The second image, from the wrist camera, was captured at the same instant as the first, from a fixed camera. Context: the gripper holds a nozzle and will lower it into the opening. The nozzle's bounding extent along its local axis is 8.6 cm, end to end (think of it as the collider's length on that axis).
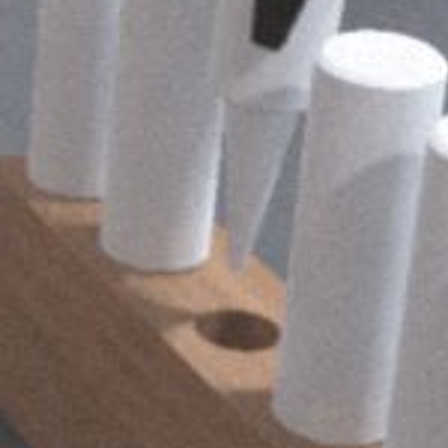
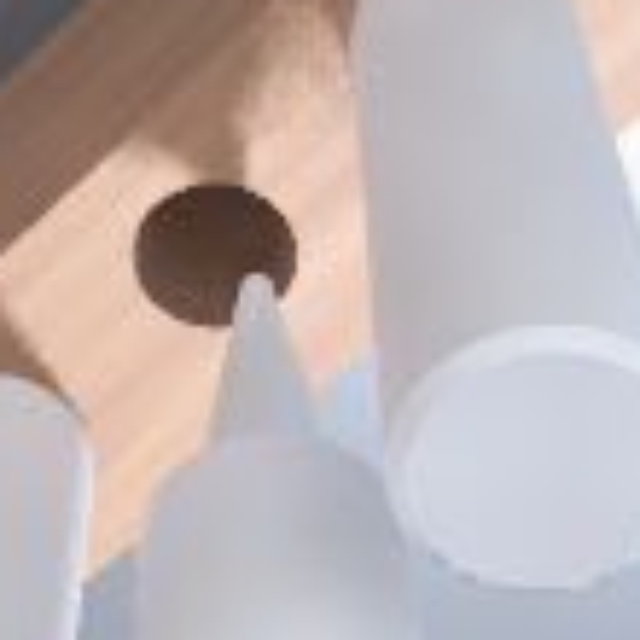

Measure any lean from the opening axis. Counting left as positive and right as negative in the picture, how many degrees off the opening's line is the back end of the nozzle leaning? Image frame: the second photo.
-2°
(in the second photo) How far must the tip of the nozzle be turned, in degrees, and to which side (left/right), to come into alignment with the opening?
2 degrees, right
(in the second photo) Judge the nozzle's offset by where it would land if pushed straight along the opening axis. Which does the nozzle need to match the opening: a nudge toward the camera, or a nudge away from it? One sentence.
It needs a nudge away from the camera.
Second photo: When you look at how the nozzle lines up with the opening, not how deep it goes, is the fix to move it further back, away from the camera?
Yes
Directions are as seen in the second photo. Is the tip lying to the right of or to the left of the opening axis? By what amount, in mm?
3.2 mm right
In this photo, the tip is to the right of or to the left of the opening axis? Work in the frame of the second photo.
Right
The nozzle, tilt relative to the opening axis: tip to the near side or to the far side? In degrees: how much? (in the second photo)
2° to the near side
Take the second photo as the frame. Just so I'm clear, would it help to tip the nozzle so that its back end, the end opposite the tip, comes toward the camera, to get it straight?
Yes
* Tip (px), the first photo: [235, 268]
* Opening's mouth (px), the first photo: [238, 330]
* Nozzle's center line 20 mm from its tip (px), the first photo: [255, 149]
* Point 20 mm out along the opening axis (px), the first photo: [251, 212]
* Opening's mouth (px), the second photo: [215, 256]
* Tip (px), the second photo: [256, 286]
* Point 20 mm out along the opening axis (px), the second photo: [209, 394]
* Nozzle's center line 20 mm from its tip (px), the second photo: [266, 446]
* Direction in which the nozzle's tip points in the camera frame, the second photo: [-0.04, -0.56, 0.83]
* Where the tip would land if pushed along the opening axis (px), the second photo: [256, 232]
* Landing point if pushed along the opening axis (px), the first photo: [229, 317]
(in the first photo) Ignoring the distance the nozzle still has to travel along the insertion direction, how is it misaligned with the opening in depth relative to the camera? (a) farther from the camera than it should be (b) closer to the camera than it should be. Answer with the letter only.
a
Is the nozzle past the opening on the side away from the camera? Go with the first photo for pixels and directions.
Yes
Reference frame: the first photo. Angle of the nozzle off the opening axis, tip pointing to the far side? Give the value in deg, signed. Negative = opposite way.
-1
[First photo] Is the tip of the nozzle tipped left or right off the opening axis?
Left
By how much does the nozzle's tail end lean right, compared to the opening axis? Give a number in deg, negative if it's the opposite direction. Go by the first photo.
3
